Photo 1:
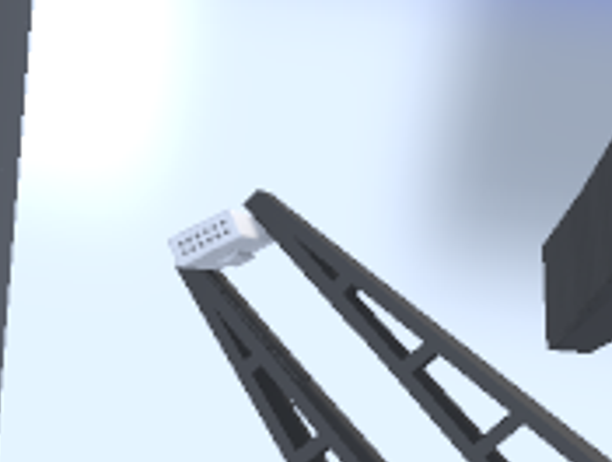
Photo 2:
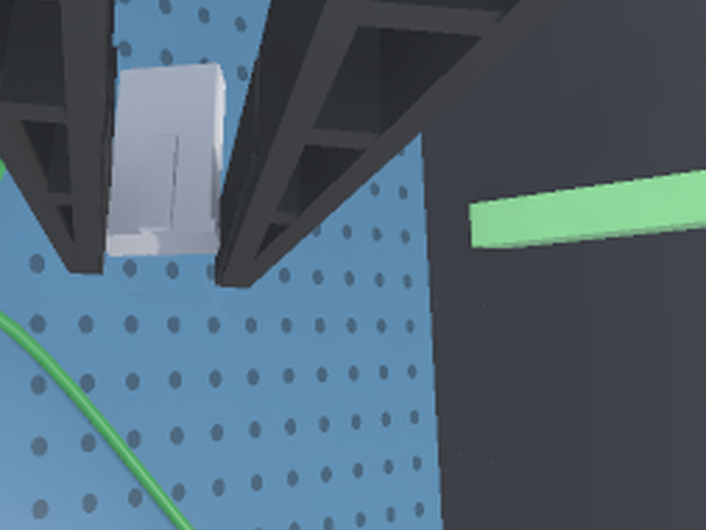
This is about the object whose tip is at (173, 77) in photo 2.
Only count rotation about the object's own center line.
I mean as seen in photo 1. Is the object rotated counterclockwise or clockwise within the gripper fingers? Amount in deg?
16° clockwise

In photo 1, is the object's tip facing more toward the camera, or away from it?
Toward

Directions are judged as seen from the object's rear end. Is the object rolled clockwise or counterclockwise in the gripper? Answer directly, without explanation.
Counterclockwise

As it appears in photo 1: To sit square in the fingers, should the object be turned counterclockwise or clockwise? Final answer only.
Counterclockwise

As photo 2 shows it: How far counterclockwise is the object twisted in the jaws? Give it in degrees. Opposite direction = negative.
16
